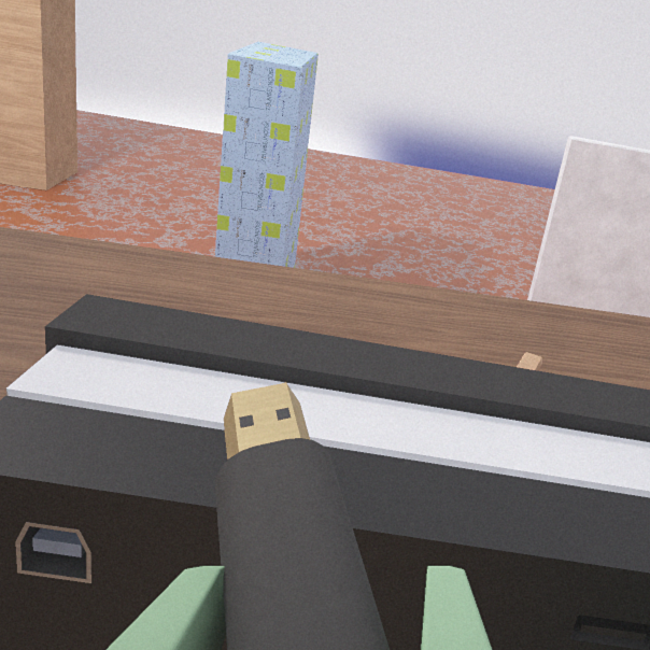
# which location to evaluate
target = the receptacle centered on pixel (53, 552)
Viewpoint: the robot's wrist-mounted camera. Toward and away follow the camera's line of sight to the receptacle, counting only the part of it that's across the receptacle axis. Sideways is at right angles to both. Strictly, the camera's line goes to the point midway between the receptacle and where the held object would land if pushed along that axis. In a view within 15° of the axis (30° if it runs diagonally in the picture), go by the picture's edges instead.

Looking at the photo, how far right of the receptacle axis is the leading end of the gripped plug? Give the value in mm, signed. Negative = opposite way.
11.9
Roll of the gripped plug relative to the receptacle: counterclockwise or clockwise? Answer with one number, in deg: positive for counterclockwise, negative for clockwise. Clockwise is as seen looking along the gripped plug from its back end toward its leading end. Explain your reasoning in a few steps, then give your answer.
Across its leading end, its midline runs from x=224, y=422 to x=300, y=407
Matched to the receptacle, that would run from x=223, y=416 to x=300, y=412
So it's rolled about 11° counterclockwise
=> 11
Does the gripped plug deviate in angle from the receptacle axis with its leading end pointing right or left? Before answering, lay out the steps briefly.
Leading end at x=262, y=414
20 mm back along its center line: x=289, y=553
If it were straight, that would be at x=195, y=554
The difference has a component of 78.9 px right
At about 12.15 px/mm, that's 78.9 / 12.15 = 6.5 mm
Its back end leans asin(6.5 / 20) = 19° that way, so its leading end points left
=> left
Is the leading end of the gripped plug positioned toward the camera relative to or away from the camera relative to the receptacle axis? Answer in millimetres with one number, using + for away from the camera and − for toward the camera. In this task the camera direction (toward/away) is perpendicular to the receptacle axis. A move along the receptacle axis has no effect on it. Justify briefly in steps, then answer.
Leading end at x=262, y=414, receptacle at x=53, y=552
Gap along the axis ≈ 8.9 mm
Pushed straight in, it lands at x=283, y=372
Its miss has a component of 264.5 px toward the camera
Scale that way ≈ 6.31 px/mm
Offset = 264.5 / 6.31 = 41.9 mm
=> -41.9
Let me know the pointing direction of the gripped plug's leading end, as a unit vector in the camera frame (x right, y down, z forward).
[-0.35, -0.40, 0.85]
